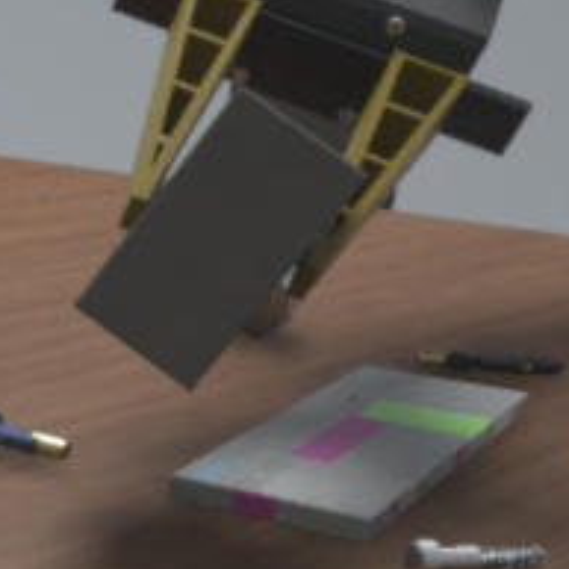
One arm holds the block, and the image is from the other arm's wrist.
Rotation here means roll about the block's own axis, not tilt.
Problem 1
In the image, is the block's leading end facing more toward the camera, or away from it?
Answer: Toward

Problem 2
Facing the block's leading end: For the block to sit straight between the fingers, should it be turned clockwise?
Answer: No
